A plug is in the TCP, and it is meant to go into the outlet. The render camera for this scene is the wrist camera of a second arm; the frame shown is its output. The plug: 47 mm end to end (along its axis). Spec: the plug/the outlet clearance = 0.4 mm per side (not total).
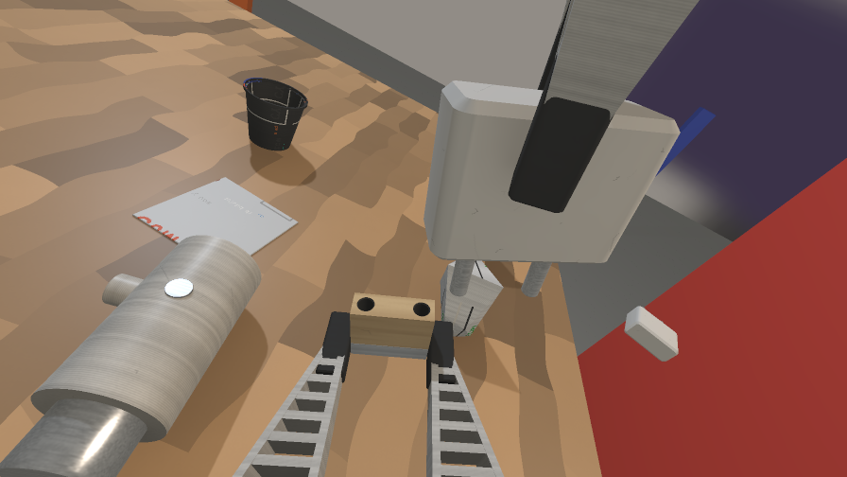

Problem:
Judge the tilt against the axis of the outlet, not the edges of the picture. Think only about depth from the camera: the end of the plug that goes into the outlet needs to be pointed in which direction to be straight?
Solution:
Away from the camera
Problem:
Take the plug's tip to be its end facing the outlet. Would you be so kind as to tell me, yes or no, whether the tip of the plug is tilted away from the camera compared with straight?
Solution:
No
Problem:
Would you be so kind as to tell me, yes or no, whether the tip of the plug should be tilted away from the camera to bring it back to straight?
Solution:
Yes
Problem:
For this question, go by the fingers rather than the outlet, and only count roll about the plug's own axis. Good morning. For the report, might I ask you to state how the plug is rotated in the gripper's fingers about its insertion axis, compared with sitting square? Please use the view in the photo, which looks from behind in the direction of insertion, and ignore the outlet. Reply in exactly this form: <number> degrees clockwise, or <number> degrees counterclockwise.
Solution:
24 degrees counterclockwise
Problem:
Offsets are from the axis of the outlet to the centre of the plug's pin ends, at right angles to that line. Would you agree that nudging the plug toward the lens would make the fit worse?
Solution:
Yes
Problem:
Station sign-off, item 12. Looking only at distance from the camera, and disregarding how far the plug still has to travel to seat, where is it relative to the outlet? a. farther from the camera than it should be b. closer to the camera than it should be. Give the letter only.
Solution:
b
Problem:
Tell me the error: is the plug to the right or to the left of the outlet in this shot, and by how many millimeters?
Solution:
To the right, 27.3 millimeters
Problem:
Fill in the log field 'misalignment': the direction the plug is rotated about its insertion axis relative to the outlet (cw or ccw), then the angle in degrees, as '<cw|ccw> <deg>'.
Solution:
ccw 6
